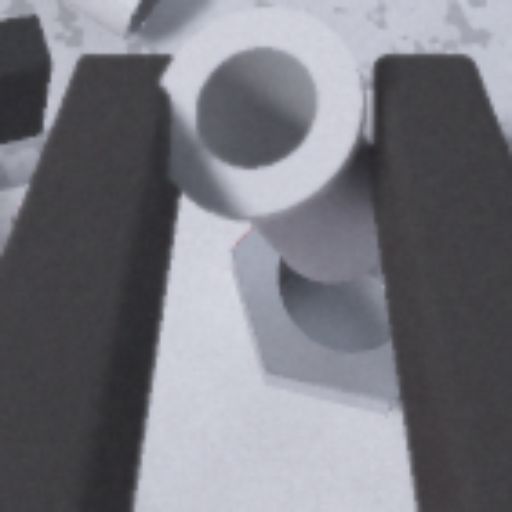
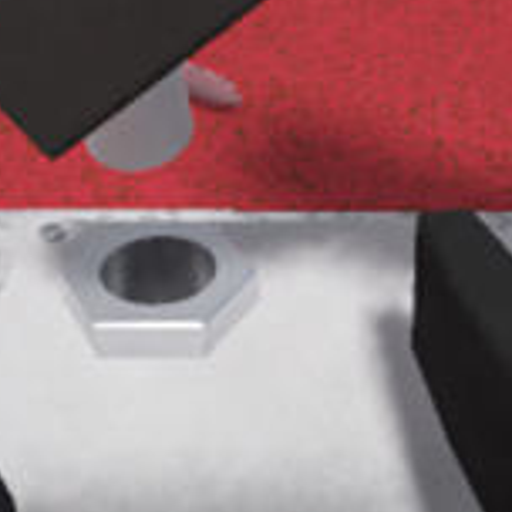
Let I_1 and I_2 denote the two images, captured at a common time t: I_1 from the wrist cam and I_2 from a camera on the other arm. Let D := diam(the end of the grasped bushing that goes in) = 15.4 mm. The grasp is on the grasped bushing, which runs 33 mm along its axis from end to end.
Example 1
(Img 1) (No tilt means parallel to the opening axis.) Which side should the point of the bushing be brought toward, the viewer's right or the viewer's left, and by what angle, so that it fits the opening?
The viewer's left, 16°

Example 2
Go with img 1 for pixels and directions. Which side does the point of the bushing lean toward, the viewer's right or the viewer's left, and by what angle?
The viewer's right, 16°

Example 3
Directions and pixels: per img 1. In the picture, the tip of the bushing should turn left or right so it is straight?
left

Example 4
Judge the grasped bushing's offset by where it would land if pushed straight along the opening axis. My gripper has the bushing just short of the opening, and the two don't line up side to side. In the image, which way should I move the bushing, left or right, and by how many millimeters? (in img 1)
Right, 3.8 mm

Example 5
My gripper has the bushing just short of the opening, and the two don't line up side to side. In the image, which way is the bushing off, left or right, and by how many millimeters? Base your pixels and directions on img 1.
Left, 3.8 mm

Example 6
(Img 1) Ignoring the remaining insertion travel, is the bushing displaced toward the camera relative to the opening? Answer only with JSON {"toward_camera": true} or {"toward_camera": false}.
{"toward_camera": true}

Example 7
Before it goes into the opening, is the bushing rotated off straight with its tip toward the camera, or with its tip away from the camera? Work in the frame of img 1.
It's rotated with its tip away from the camera.

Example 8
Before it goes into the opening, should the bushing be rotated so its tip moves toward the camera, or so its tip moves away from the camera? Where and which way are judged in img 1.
It should be rotated so its tip moves toward the camera.

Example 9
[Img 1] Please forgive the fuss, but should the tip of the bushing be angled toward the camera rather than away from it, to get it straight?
Yes
